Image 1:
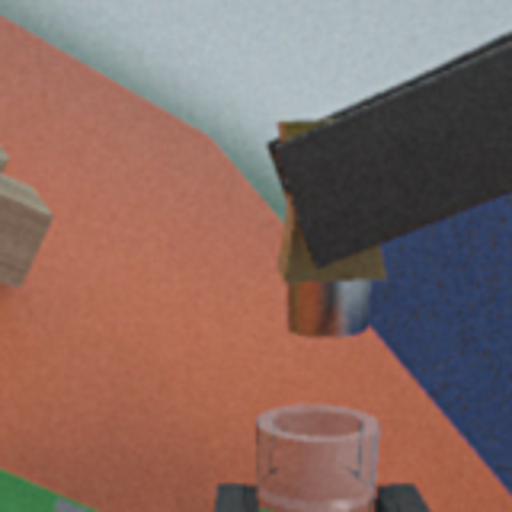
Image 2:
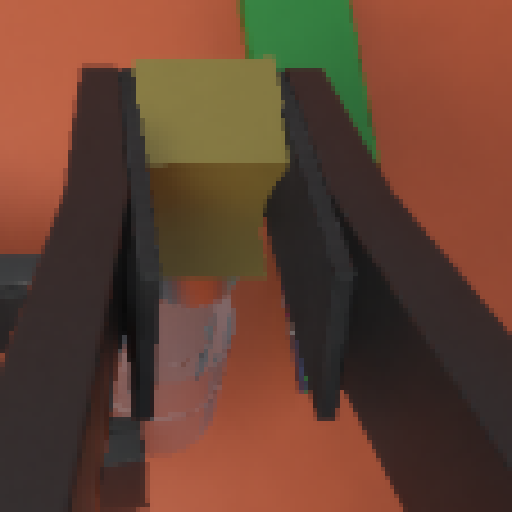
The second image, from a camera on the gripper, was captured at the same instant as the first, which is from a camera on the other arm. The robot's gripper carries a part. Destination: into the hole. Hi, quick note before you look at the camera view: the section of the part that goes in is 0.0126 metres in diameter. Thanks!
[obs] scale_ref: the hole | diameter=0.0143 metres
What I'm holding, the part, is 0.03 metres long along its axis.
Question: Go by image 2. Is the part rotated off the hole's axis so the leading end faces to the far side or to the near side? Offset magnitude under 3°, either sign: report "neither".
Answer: neither
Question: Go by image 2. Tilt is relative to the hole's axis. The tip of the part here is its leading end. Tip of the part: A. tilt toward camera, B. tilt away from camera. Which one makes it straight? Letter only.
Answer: B
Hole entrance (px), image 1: (317, 422)
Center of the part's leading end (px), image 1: (327, 329)
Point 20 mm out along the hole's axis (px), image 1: (323, 293)
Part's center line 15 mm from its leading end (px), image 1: (329, 228)
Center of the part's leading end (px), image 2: (187, 265)
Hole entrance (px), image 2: (161, 315)
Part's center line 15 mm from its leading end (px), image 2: (198, 192)
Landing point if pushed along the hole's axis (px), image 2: (178, 323)
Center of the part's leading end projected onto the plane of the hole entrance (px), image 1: (323, 417)
